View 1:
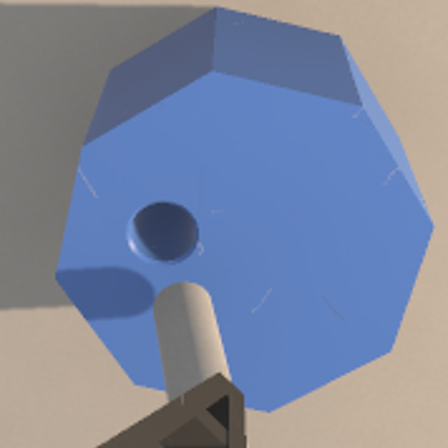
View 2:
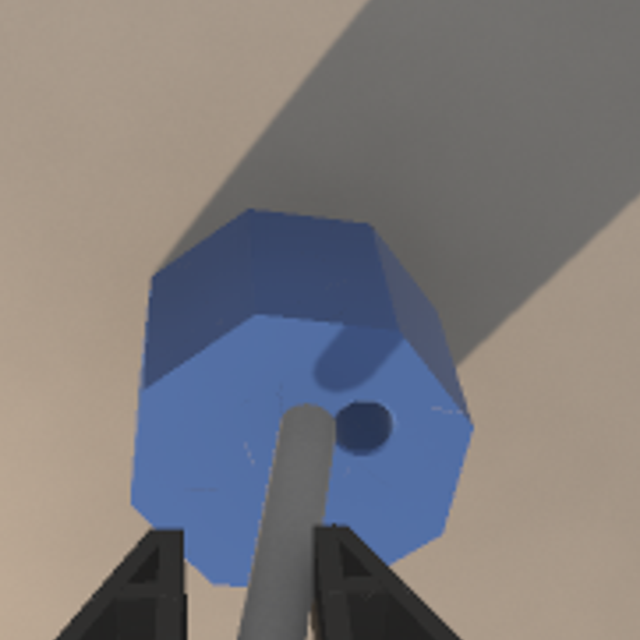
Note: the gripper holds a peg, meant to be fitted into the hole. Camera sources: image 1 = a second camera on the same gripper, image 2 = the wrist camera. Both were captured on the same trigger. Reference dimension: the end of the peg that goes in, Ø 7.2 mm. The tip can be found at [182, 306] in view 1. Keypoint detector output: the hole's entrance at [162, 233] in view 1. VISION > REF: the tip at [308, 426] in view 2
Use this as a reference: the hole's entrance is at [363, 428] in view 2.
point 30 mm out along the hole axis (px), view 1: [144, 360]
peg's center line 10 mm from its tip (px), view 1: [192, 354]
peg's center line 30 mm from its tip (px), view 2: [280, 591]
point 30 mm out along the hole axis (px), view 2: [390, 574]
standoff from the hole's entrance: 4 mm
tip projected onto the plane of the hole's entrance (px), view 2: [306, 408]
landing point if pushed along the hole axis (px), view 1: [183, 290]
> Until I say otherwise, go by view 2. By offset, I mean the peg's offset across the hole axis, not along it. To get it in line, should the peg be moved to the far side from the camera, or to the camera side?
To the far side from the camera, 4 mm.
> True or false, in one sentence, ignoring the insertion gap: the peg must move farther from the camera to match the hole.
True, it must move farther from the camera.
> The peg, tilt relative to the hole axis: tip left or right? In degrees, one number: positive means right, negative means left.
10.0
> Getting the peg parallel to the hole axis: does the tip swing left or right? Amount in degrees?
left, 10.0 degrees
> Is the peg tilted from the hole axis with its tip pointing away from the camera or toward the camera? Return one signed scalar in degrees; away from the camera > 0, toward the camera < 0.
-2.2
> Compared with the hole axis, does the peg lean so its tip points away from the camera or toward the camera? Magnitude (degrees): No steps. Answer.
toward, 2.2 degrees
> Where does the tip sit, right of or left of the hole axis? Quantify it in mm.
left, 7 mm
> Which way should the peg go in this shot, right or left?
It should go right.
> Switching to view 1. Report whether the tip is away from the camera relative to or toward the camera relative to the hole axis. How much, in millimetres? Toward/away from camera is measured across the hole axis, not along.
away, 8 mm
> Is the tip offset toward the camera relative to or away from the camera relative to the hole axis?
away
